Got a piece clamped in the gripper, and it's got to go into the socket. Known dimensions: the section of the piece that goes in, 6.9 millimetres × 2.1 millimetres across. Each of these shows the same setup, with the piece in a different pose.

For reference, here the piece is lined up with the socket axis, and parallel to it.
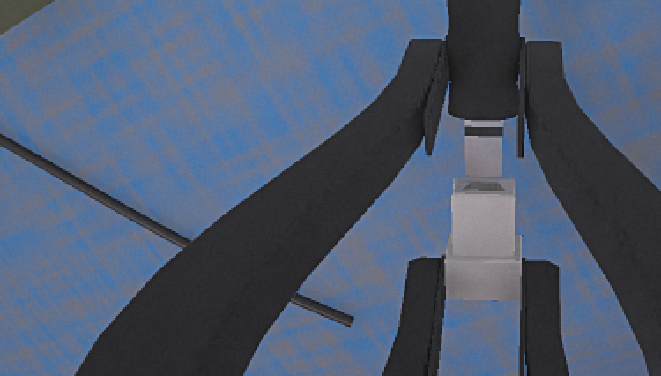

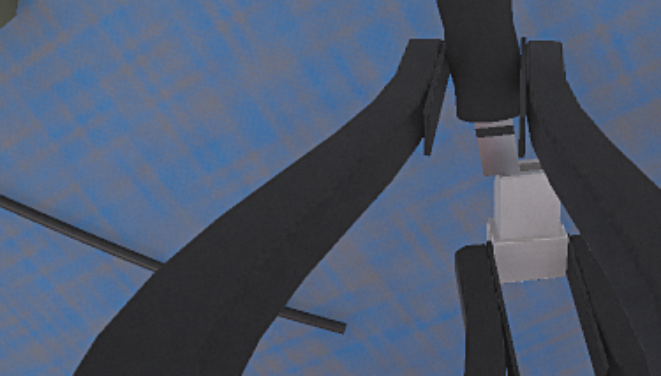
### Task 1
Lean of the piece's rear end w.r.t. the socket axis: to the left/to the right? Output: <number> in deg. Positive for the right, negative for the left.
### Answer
-8
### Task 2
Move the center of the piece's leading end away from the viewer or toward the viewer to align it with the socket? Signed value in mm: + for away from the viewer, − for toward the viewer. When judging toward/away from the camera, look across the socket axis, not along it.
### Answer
3.2
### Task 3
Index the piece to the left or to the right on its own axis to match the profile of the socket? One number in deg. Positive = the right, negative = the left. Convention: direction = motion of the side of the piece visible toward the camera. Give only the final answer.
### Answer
12
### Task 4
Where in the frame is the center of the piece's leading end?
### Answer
(502, 171)

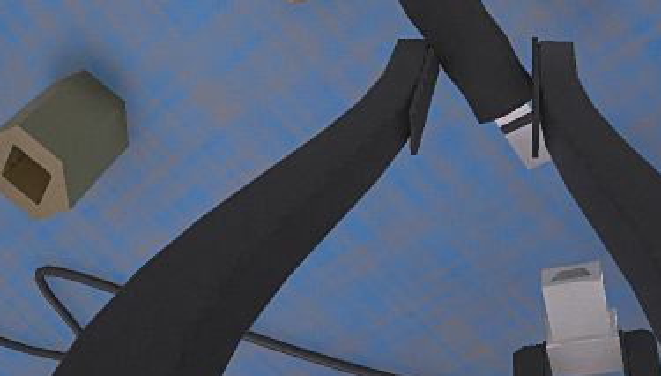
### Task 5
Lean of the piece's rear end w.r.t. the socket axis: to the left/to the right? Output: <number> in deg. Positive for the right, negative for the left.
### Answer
-20
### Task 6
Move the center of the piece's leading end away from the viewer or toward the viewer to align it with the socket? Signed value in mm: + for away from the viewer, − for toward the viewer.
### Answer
-2.2
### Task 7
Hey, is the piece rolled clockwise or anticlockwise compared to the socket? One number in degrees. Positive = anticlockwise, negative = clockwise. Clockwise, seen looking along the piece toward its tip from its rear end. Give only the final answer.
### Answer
-7
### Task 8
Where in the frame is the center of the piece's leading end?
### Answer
(545, 160)

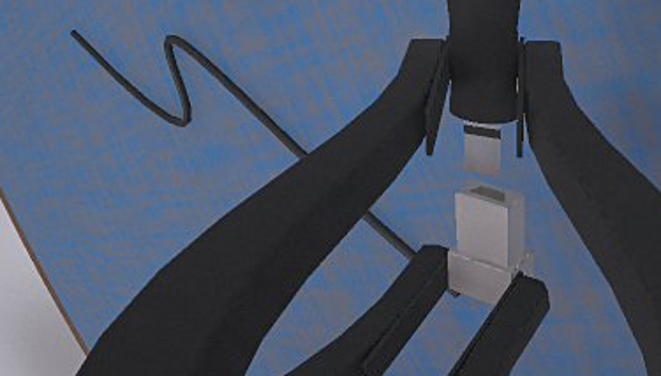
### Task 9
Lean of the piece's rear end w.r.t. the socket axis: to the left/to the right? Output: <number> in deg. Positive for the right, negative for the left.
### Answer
1
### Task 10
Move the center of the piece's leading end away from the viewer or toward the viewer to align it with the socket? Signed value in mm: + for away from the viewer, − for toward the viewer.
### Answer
1.5
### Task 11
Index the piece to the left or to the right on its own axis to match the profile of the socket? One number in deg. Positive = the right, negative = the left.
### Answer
-14
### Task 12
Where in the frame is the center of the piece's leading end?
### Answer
(484, 171)

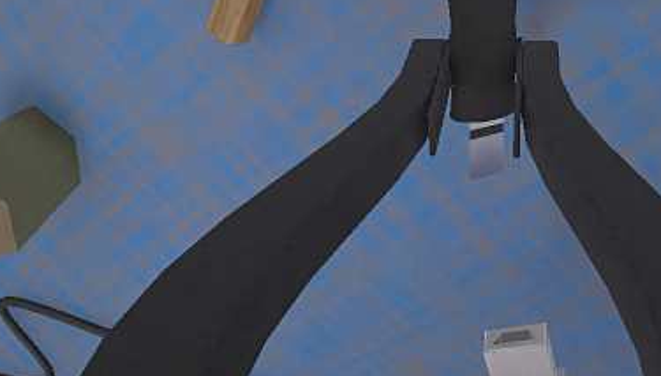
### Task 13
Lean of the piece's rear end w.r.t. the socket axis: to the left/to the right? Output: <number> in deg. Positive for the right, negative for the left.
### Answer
11
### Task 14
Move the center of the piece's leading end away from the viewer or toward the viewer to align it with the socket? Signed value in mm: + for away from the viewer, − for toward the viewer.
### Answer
-15.0
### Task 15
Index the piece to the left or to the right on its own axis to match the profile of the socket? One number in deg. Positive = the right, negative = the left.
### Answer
-32
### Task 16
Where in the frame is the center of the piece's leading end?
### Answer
(483, 173)

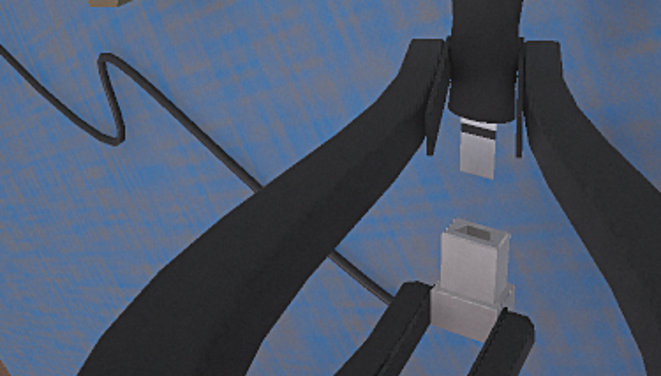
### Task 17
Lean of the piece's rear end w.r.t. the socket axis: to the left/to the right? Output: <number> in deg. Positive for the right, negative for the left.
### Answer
0
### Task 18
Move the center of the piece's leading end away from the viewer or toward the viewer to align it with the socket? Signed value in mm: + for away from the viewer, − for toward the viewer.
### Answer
0.0
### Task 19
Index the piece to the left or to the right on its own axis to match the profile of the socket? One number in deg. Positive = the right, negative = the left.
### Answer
0
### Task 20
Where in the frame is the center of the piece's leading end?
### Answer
(478, 172)
